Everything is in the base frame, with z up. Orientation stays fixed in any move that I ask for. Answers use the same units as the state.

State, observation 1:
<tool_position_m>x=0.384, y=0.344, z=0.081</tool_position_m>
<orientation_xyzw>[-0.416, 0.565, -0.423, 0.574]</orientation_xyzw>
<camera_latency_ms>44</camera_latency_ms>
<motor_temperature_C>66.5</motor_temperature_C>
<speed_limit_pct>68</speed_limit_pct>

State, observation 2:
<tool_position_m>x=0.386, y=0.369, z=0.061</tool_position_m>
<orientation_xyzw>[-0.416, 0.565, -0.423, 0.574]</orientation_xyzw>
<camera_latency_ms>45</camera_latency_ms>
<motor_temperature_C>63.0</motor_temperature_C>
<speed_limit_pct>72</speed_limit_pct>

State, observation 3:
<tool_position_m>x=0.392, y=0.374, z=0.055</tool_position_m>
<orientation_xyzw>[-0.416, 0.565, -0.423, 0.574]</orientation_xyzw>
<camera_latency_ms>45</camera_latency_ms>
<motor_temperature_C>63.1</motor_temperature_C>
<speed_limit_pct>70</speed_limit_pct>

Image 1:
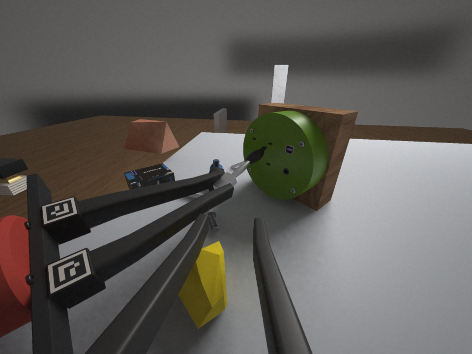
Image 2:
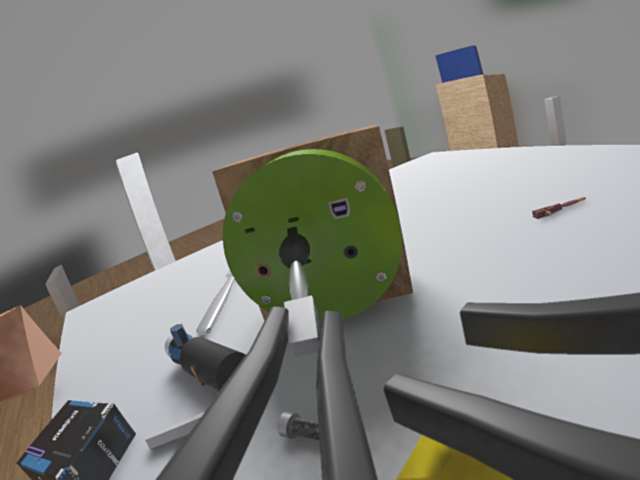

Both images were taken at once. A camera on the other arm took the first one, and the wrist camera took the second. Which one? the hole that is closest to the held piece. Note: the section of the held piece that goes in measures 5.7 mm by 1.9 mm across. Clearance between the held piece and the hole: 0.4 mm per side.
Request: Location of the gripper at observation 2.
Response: x=0.386, y=0.369, z=0.061
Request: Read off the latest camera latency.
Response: 45 ms
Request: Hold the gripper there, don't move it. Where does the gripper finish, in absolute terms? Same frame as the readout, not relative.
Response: x=0.392, y=0.374, z=0.055
